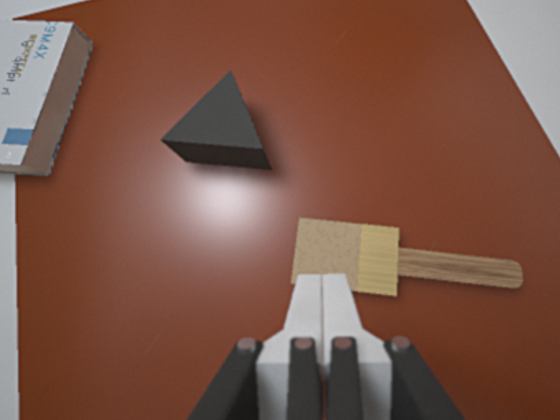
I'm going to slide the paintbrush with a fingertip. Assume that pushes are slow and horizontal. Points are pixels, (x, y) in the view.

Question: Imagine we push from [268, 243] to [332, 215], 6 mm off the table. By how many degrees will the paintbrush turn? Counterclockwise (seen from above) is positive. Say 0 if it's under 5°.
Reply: -14

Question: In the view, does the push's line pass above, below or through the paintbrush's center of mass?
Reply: Above it

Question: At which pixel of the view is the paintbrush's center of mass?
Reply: [385, 260]
